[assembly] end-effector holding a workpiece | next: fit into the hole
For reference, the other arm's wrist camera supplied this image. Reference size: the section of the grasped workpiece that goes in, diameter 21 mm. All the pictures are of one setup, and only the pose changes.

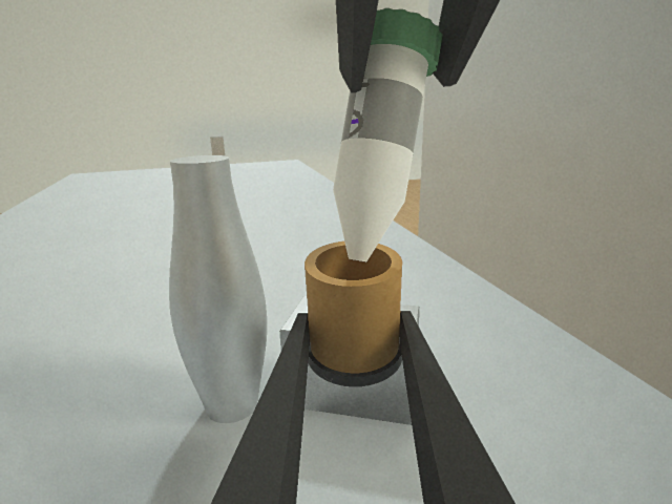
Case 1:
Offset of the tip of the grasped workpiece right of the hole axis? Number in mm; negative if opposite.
1

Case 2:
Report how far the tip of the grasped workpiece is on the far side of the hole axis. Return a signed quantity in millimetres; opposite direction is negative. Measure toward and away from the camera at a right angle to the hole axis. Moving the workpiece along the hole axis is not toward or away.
-3

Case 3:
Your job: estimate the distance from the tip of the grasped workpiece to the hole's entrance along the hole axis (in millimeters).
2

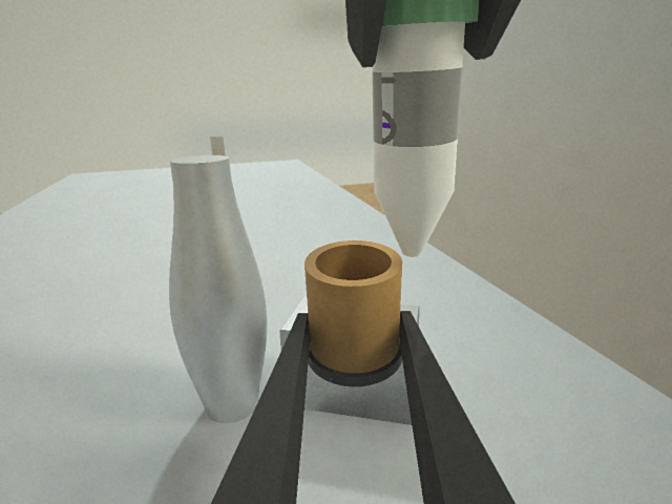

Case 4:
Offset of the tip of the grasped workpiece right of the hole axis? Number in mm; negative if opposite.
17

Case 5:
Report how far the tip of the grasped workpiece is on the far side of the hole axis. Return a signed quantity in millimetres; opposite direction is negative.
-1

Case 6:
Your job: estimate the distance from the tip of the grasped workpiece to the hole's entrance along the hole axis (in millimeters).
4

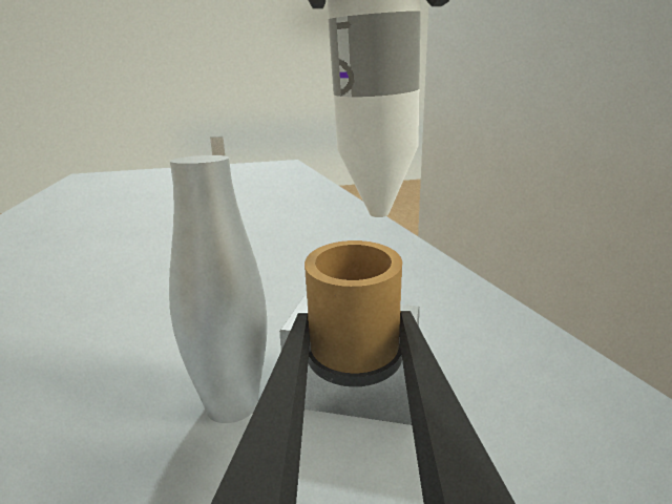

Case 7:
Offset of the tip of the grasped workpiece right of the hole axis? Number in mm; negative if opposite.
7

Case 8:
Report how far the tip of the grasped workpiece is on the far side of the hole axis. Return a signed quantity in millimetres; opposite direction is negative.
0

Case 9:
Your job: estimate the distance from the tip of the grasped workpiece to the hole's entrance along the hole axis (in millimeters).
15

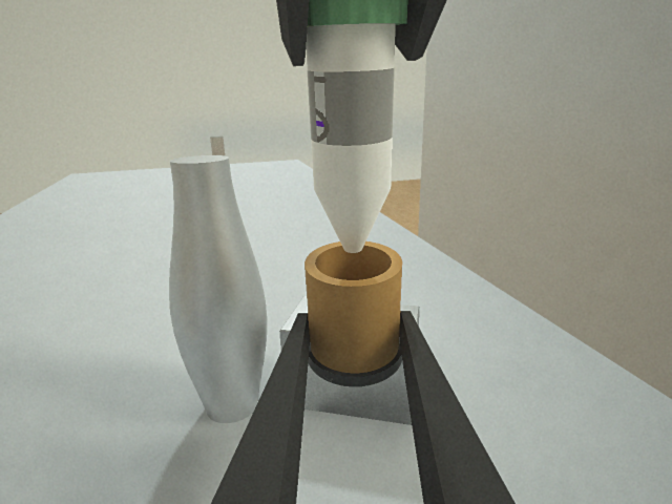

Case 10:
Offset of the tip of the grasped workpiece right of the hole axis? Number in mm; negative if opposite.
0

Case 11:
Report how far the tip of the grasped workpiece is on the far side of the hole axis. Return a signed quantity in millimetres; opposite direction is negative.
0

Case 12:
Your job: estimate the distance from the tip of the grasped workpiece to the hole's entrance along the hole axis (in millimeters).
4

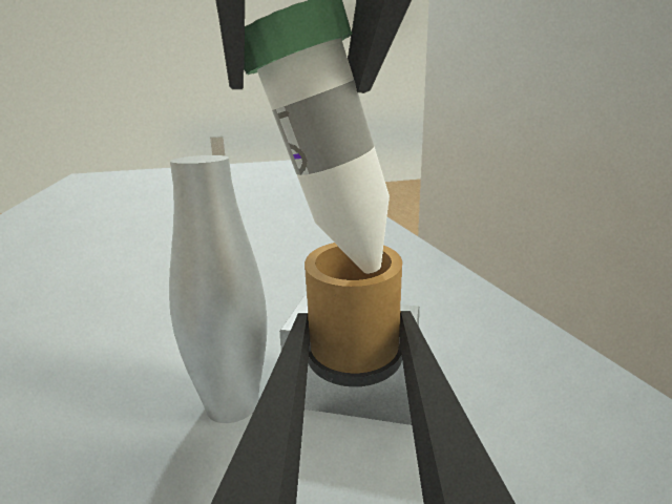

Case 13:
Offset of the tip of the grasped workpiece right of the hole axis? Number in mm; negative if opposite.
5

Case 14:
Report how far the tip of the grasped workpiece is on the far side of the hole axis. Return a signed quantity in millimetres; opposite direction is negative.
-6

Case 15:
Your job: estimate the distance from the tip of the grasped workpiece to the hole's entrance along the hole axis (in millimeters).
1

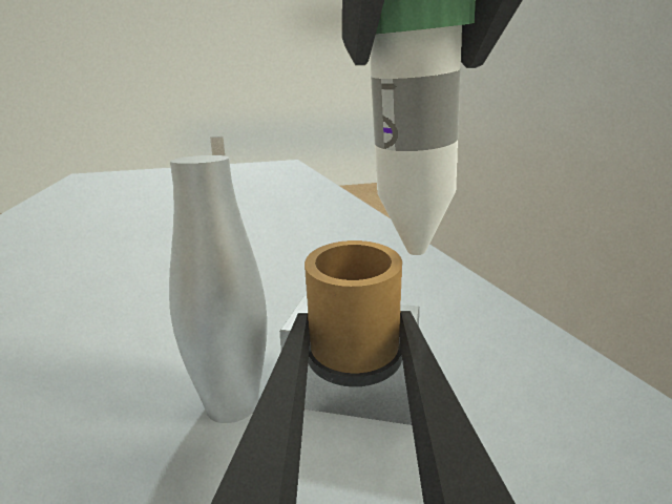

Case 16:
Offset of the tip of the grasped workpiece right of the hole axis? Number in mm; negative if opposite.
19

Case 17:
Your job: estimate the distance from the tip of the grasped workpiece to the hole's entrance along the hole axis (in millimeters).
3

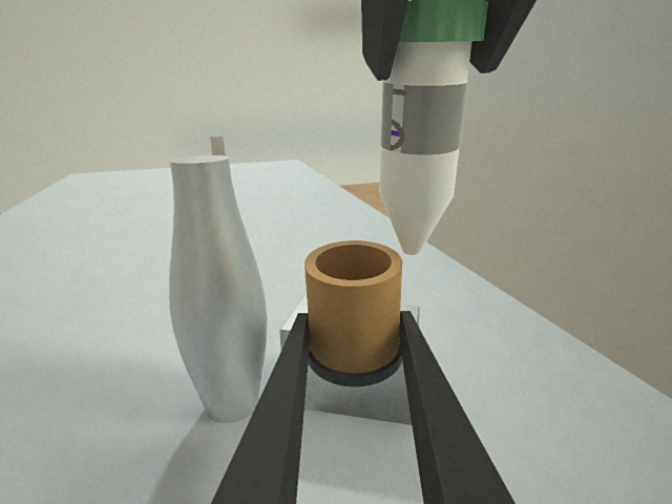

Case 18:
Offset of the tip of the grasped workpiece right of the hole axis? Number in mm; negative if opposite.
17

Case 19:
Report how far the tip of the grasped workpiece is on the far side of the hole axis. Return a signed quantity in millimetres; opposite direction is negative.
7

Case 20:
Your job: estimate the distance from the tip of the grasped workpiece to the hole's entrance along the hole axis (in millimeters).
0

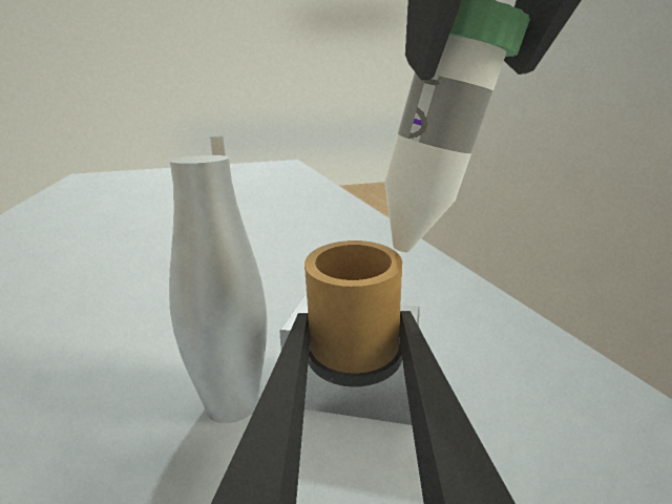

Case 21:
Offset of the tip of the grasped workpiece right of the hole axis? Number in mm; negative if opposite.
14

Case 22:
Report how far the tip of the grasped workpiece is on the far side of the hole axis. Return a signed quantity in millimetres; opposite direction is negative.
6

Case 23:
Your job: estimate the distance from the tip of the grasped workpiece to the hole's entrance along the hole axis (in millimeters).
1
